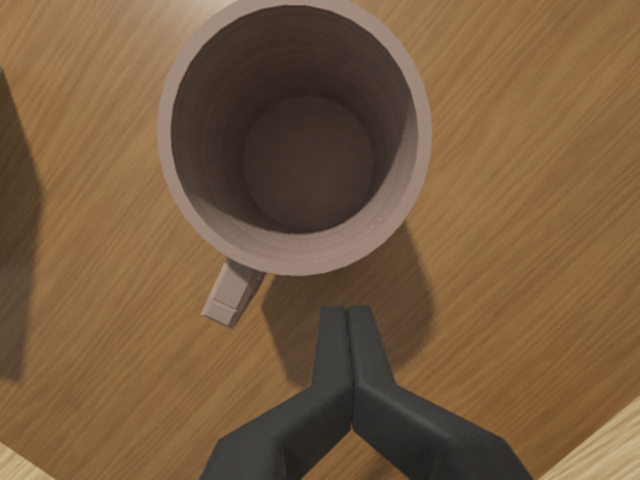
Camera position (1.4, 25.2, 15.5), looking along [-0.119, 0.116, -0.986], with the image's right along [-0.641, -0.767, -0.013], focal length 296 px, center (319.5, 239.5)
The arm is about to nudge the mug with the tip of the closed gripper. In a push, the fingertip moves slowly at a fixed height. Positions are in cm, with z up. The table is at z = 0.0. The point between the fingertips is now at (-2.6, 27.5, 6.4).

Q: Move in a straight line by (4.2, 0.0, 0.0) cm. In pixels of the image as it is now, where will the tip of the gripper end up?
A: (261, 231)

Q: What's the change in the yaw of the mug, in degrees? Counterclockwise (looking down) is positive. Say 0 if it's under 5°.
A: -18

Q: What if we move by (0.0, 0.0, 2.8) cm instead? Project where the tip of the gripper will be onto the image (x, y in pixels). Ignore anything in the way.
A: (353, 384)

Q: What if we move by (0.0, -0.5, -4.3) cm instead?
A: (346, 281)
